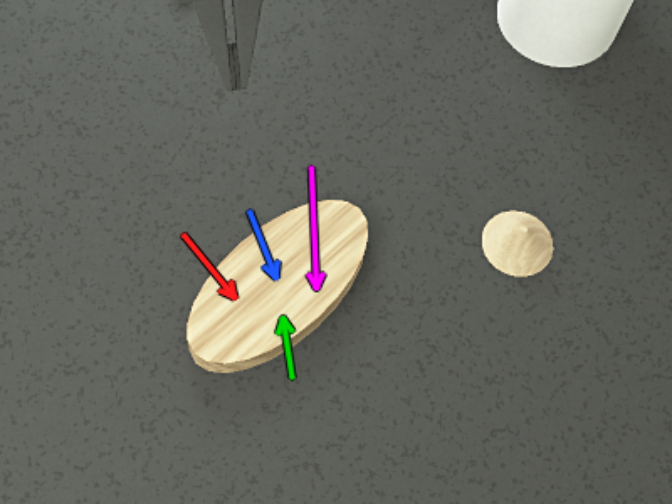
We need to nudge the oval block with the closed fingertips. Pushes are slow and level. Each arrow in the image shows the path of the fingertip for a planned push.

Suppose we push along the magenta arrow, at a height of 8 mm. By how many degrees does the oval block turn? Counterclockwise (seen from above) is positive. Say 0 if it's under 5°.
-24
